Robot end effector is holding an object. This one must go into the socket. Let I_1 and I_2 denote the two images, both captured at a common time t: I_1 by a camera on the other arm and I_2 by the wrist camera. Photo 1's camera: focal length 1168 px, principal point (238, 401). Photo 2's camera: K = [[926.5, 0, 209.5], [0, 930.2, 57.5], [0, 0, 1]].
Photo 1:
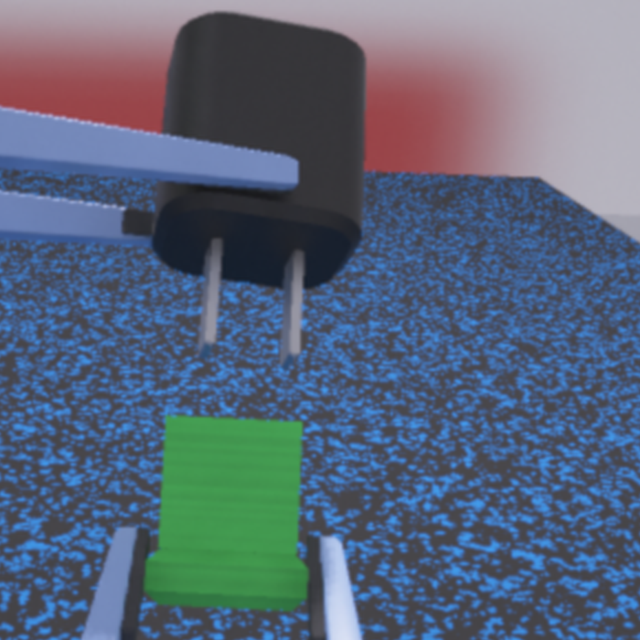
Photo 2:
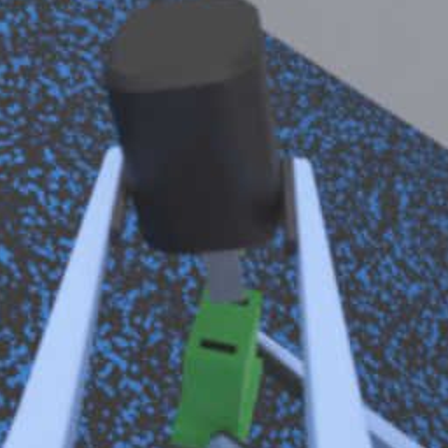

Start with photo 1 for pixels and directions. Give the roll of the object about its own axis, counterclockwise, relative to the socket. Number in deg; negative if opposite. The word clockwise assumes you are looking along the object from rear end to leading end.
10
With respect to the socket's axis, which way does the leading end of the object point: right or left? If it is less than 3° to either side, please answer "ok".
ok
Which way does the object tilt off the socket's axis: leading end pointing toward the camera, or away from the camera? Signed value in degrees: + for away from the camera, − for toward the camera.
-12
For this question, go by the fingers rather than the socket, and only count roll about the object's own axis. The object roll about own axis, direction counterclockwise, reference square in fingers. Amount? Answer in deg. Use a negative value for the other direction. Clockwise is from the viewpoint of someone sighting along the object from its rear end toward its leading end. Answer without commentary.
0
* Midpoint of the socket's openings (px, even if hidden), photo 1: (233, 423)
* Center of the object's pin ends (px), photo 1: (248, 357)
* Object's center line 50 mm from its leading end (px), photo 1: (264, 77)
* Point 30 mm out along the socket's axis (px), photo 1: (243, 227)
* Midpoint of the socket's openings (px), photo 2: (224, 321)
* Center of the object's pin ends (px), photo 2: (228, 278)
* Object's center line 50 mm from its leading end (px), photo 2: (184, 47)
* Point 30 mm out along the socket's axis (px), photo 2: (234, 202)
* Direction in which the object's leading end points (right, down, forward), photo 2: [0.16, 0.88, 0.45]
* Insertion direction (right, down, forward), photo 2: [-0.05, 0.86, 0.51]
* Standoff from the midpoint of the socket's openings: 10.1 mm
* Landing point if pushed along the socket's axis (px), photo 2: (225, 315)
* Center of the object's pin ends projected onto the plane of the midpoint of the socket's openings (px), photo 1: (244, 424)
